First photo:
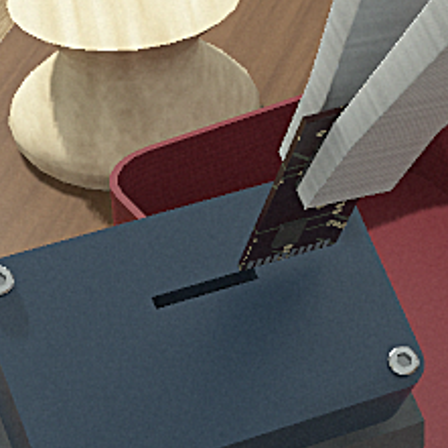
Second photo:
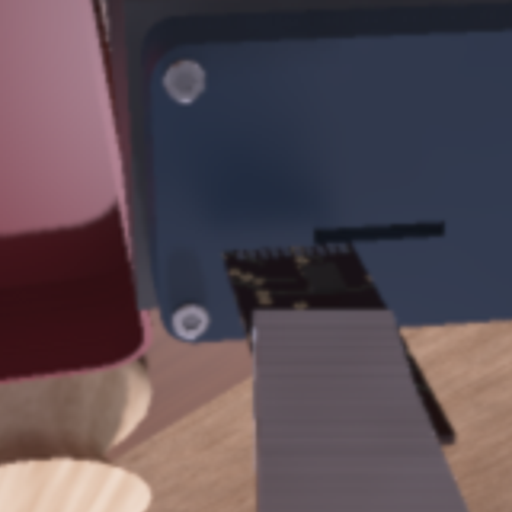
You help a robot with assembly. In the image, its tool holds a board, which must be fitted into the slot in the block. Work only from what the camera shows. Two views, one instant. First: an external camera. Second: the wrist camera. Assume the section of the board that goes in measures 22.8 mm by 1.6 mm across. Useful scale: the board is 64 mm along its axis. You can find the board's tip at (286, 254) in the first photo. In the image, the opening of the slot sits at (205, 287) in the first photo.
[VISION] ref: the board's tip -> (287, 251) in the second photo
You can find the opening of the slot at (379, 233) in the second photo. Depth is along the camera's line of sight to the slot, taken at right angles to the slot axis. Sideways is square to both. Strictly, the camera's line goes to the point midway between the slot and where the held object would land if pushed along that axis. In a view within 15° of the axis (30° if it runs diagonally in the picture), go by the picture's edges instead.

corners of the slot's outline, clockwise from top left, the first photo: (151, 297), (253, 267), (258, 278), (156, 309)
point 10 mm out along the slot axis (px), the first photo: (212, 268)
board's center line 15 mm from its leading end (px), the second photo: (302, 287)
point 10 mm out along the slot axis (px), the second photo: (394, 255)
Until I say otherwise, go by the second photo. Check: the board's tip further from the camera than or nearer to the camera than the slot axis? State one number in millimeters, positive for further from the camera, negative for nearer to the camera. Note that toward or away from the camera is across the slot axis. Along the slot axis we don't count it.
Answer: -9
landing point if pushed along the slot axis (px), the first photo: (281, 266)
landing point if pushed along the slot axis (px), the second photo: (281, 237)
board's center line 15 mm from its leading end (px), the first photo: (301, 223)
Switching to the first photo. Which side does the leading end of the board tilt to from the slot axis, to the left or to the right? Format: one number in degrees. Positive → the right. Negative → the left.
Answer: -1
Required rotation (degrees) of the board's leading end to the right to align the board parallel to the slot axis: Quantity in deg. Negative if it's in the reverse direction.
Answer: +1
